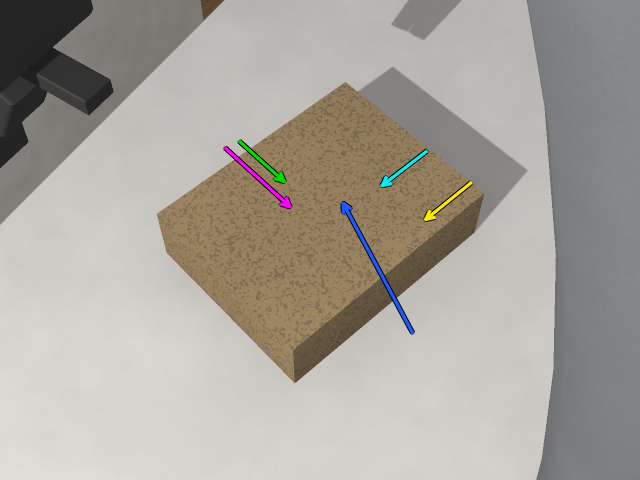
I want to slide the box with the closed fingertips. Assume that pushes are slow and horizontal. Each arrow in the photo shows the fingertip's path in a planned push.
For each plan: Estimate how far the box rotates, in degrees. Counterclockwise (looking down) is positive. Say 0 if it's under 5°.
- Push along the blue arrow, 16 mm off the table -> 22
